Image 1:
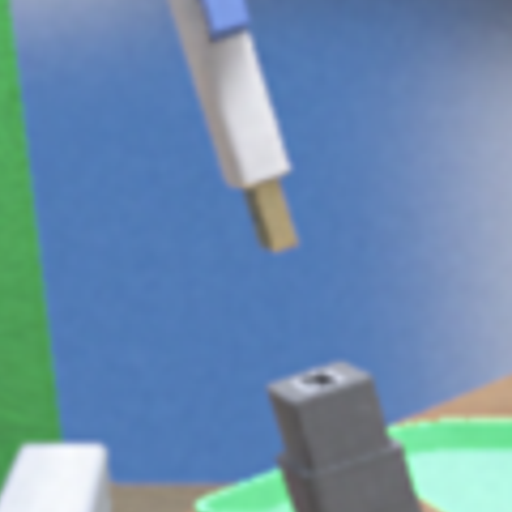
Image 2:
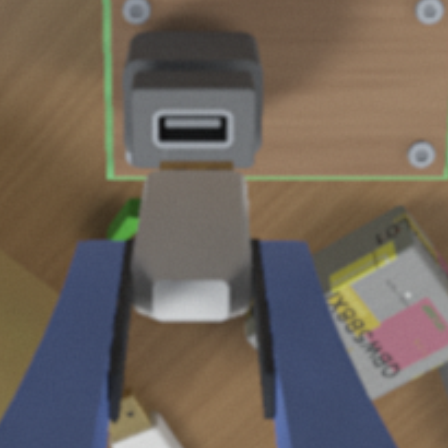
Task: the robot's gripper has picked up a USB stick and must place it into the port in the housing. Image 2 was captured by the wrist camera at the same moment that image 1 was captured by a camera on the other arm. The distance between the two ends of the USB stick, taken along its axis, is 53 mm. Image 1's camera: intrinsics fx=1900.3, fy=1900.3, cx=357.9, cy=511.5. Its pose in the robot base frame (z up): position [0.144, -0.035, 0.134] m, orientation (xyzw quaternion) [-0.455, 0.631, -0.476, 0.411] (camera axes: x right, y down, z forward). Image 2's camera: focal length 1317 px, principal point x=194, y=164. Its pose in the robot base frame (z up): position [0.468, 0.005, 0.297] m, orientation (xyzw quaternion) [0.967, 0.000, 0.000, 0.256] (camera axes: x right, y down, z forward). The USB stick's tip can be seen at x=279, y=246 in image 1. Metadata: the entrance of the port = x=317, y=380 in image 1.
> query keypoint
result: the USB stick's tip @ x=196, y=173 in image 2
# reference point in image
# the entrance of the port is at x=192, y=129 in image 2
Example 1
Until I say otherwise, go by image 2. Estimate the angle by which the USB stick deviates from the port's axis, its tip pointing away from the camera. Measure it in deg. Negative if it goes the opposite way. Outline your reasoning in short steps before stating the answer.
Tip at x=196, y=173
50 mm back along its center line: x=191, y=292
If it were straight, that would be at x=197, y=300
The difference has a component of 7.6 px closer to the camera
At about 7.23 px/mm, that's 7.6 / 7.23 = 1.1 mm
Its rear end leans asin(1.1 / 50) = 1° that way, so its tip points farther from the camera
Answer: +1
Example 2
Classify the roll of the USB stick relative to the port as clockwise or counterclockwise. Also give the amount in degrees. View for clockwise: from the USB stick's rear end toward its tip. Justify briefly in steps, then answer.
Across its tip, its midline runs from x=160, y=173 to x=233, y=173
Matched to the port, that would run from x=160, y=173 to x=233, y=173
So it's rolled about 0°
Answer: 0 deg
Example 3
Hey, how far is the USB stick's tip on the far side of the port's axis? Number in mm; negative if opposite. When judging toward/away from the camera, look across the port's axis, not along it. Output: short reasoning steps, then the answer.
Image 2: tip at x=196, y=173, port at x=192, y=129
Image 1: tip at x=279, y=246, port at x=317, y=380
Let g be the gap along the axis, d the offset away from image 2's camera, and s the offset to the right in image 2
s ≈ 0.7 mm
In image 2 it looks 7.2 mm out along the axis: 0.29 g + 0.96 d = 7.2
In image 1 it looks 24.0 mm out along the axis: 0.98 g + 0.03 d + 0.18 s = 24.0
Solving: g = 24.4 mm, d = 0.1 mm
Answer: +0.1
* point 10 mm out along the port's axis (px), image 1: x=301, y=326
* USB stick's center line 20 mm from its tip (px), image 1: x=244, y=134
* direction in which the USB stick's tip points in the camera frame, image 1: [0.29, 0.92, 0.27]
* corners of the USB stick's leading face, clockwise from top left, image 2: x=159, y=160, x=233, y=160, x=233, y=186, x=160, y=186
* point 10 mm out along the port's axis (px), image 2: x=192, y=145
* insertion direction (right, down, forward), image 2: [0.00, -0.32, 0.95]
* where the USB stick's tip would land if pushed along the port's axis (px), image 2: x=196, y=130
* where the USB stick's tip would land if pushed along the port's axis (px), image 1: x=317, y=379
